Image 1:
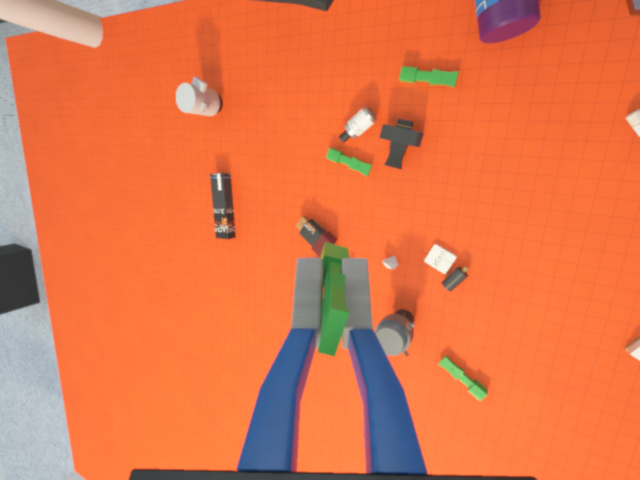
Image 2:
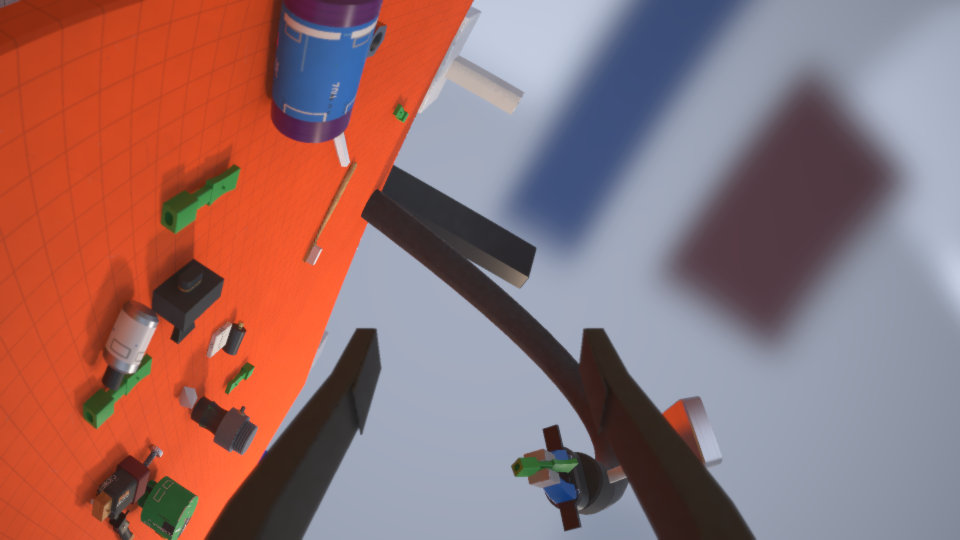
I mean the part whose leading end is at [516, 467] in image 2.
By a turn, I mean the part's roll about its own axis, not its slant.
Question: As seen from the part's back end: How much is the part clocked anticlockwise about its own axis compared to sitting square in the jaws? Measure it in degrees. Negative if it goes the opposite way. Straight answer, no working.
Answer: -15
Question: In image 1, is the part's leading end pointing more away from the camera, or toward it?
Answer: away
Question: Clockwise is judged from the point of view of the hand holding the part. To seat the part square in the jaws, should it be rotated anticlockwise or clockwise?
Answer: anticlockwise
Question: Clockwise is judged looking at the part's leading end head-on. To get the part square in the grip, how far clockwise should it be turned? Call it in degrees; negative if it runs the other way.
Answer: 15
